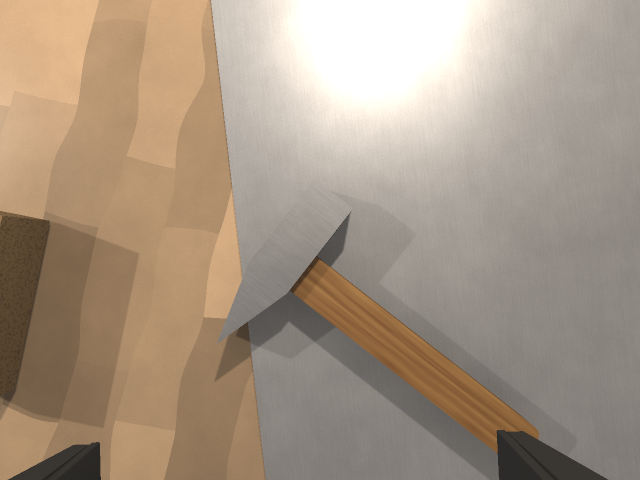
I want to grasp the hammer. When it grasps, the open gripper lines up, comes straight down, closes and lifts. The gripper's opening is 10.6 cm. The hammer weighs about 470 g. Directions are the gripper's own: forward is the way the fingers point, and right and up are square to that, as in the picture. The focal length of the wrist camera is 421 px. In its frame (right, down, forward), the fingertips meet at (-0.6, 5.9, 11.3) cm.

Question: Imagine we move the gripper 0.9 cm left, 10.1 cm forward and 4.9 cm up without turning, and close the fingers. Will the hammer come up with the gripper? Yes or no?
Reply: No
